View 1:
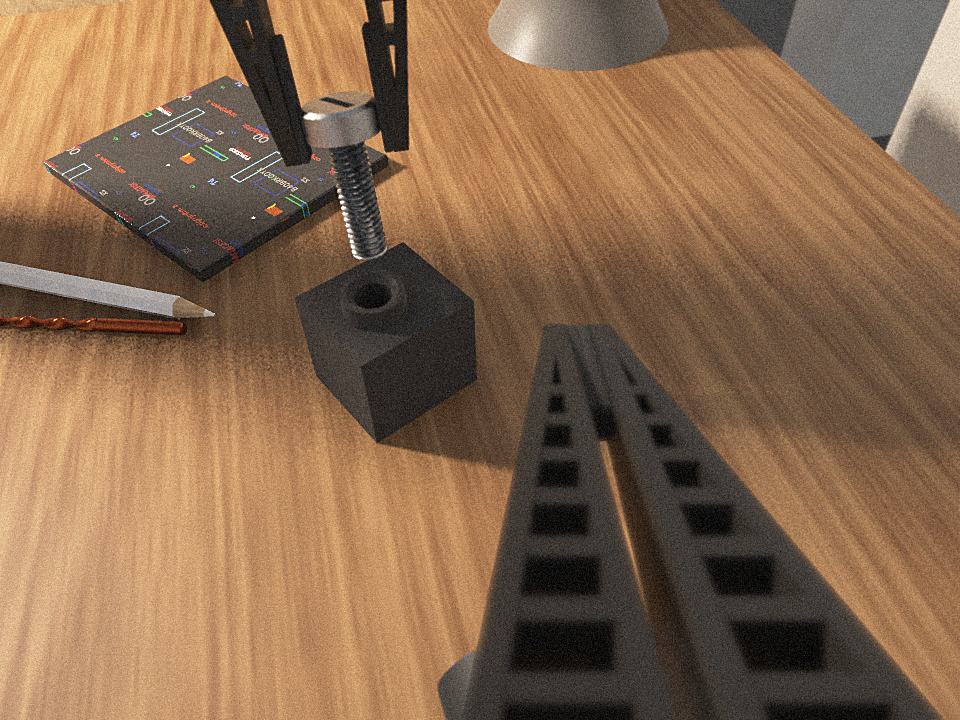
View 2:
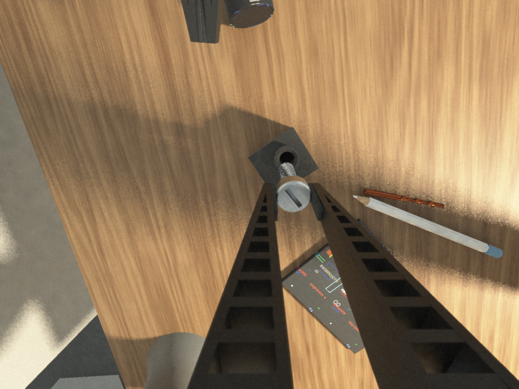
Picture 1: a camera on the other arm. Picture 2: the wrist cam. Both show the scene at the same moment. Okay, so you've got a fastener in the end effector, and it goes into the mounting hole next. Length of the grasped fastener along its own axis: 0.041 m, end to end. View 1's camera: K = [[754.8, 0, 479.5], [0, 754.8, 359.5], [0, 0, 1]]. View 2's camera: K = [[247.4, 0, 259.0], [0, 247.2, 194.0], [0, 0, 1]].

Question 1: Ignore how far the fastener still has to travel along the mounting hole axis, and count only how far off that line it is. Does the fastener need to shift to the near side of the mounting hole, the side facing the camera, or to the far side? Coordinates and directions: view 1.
near
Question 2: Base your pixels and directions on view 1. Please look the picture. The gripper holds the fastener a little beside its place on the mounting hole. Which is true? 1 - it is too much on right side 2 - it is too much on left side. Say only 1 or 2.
1
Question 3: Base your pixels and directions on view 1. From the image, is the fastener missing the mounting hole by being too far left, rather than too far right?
No
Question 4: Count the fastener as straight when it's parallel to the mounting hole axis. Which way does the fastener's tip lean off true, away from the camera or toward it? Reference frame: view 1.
Toward
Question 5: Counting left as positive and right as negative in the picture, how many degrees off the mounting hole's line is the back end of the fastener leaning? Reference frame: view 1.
3°
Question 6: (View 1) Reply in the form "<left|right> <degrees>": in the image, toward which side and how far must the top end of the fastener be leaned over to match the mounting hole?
right 3
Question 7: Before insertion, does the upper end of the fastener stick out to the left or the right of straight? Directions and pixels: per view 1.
left
